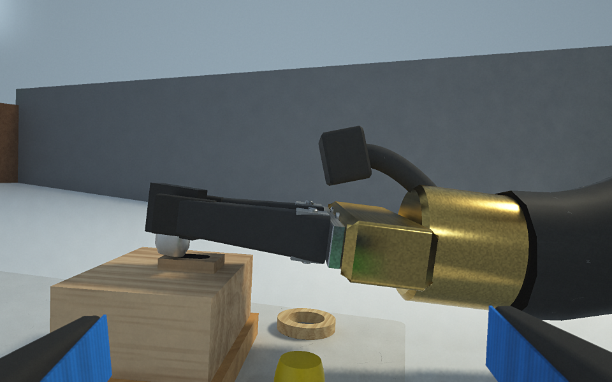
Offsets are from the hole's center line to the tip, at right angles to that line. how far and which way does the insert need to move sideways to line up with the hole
12.1 mm right
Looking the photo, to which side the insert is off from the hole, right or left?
Left
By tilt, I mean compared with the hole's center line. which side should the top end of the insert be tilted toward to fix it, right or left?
left
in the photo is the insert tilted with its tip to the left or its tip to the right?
left
